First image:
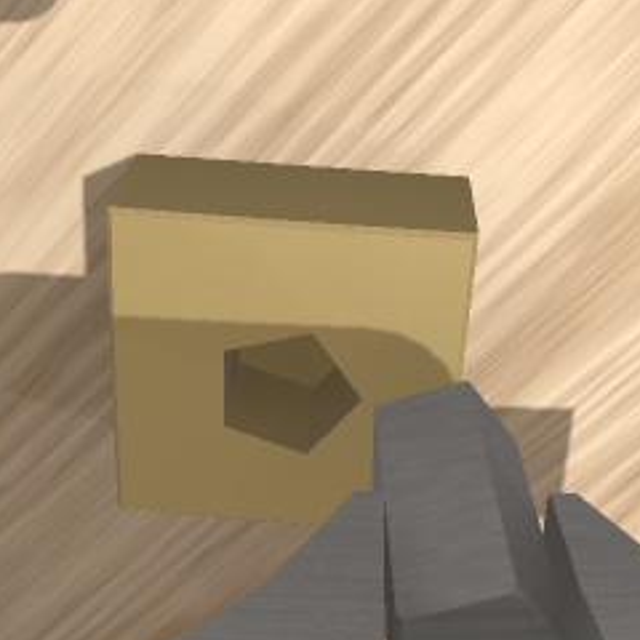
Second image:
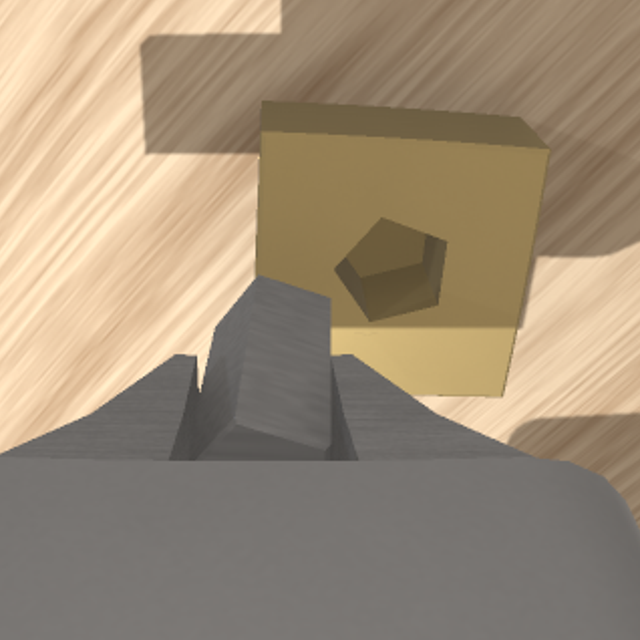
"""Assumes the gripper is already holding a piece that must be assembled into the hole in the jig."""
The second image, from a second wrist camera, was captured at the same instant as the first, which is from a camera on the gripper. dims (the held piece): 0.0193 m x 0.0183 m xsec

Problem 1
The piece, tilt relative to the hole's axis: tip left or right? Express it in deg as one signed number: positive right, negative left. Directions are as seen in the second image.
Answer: 4
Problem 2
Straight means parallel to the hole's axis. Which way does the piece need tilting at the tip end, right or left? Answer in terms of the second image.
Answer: Left
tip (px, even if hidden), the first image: (437, 441)
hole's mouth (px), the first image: (285, 394)
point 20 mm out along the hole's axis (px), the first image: (272, 480)
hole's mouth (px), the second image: (394, 271)
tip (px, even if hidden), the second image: (278, 327)
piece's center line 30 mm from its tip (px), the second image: (266, 441)
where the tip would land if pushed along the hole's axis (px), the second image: (277, 286)
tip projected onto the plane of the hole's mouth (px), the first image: (433, 381)
